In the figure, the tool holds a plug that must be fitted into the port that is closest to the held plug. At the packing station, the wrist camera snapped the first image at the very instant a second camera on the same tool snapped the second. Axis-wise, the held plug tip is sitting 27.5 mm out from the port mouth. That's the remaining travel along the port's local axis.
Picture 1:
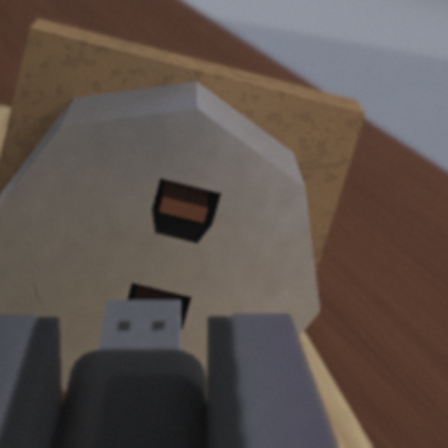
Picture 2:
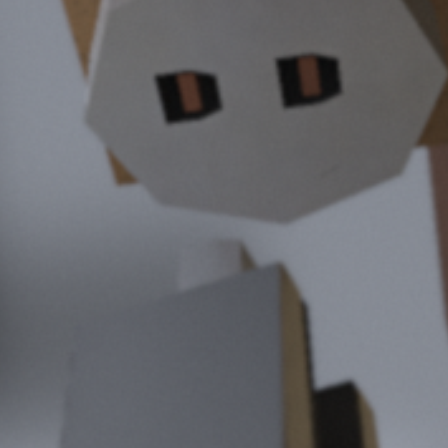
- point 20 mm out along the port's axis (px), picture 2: [189, 200]
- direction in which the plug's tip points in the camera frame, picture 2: [0.01, -0.69, 0.72]

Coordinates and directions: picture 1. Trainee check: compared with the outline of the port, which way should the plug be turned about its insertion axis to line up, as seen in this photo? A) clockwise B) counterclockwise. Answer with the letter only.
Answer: A
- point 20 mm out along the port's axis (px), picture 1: [182, 278]
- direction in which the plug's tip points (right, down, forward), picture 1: [0.00, -0.18, 0.98]
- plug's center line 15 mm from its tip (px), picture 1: [136, 412]
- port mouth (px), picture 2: [189, 96]
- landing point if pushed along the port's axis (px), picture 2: [218, 112]
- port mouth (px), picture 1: [183, 212]

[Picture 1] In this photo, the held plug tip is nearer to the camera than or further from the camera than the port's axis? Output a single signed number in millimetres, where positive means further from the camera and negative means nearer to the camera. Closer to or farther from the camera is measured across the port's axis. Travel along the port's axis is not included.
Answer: 2.6
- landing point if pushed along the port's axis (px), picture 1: [153, 228]

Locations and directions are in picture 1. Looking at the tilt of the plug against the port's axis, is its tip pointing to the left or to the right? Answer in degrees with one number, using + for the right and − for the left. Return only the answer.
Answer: 0
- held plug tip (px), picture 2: [221, 260]

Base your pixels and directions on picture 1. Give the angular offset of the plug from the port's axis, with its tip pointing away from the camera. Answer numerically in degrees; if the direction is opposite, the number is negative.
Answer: 0

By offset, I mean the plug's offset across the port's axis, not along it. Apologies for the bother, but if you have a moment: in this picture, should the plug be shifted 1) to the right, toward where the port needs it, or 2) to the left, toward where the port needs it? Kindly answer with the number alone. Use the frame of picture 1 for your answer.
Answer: 1

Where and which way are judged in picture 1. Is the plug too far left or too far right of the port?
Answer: left
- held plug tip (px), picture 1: [144, 330]
